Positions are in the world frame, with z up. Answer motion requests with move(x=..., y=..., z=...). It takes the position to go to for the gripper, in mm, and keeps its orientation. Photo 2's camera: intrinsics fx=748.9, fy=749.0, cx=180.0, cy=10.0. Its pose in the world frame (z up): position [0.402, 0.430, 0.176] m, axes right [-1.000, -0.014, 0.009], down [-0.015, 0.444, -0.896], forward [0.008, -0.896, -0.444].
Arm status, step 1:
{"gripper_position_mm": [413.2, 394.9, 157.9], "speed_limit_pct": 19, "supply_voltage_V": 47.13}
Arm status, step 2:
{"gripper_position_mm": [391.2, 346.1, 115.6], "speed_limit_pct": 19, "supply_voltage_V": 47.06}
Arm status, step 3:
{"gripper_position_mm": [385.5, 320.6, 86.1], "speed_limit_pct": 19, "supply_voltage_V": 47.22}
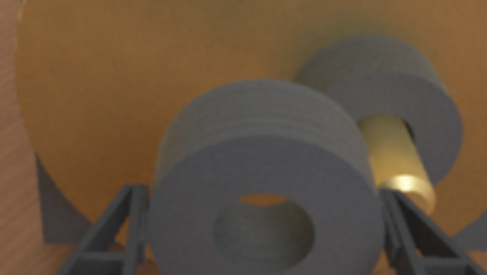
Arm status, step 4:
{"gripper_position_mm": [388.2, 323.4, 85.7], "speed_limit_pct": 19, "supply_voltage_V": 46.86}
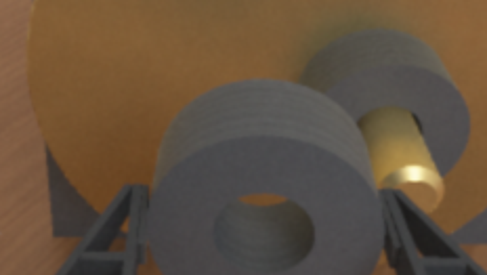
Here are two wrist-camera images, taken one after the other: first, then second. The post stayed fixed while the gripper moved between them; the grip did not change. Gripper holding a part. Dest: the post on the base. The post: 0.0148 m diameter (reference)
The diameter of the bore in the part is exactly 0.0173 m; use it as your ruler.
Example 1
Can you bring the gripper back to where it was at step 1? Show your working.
Now at [388.2, 323.4, 85.7]
Move by [25.0, 71.5, 72.2]
x: 388.2 + 25.0 = 413.2
y: 323.4 + 71.5 = 394.9
z: 85.7 + 72.2 = 157.9
Answer: move(x=413.2, y=394.9, z=157.9)
